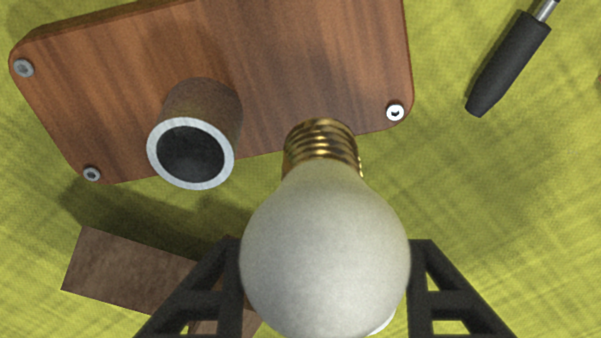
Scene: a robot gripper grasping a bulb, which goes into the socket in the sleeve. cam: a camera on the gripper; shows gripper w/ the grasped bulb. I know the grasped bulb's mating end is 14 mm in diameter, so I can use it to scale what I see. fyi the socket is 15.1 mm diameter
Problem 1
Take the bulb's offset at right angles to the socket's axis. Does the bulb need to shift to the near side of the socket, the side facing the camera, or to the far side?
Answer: far
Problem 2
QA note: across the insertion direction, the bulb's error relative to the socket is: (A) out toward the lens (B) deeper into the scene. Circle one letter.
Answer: A
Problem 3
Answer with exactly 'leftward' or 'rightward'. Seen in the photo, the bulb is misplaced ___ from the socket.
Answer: rightward
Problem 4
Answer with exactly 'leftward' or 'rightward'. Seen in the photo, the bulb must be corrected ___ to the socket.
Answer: leftward
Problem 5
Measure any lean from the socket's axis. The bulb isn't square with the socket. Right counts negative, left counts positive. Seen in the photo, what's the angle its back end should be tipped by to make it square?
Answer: 2°
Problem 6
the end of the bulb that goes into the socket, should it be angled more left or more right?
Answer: right
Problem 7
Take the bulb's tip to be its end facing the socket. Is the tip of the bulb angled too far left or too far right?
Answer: Too far left
